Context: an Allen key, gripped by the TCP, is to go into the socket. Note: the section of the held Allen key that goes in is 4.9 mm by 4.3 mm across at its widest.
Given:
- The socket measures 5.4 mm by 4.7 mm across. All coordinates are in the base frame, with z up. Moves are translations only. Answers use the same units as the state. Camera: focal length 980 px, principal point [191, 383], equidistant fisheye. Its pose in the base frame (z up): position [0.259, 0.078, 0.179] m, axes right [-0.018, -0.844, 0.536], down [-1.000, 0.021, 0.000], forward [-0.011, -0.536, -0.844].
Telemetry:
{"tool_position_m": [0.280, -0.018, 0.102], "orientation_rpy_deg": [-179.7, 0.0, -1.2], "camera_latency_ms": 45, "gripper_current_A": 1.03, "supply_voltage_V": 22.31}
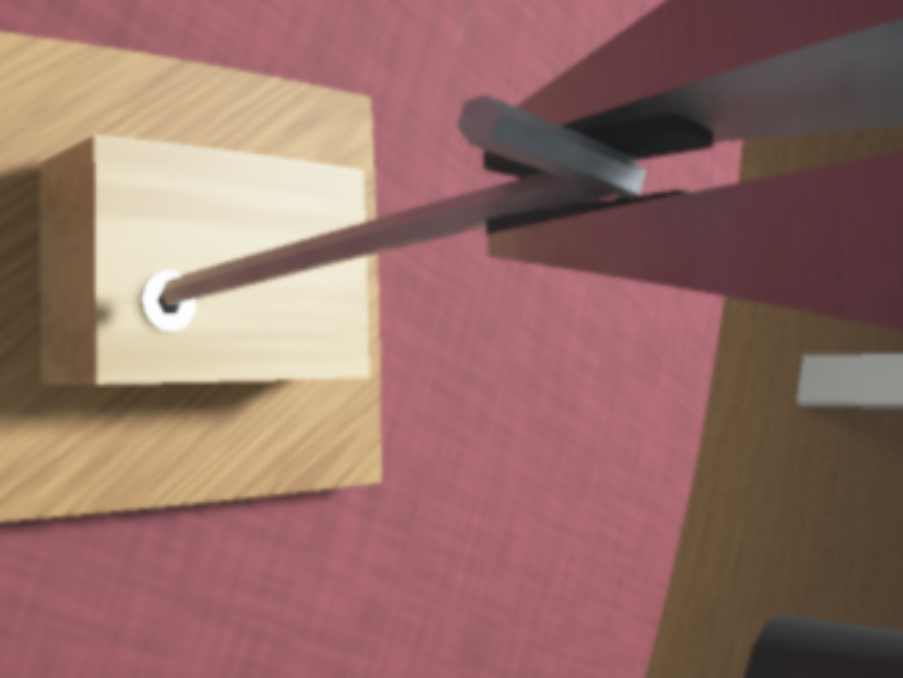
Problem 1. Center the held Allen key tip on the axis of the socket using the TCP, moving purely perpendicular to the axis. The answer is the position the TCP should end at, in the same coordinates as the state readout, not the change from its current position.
[0.279, -0.023, 0.102]
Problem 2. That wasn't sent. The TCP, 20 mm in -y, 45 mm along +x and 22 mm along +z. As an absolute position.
[0.325, -0.038, 0.124]
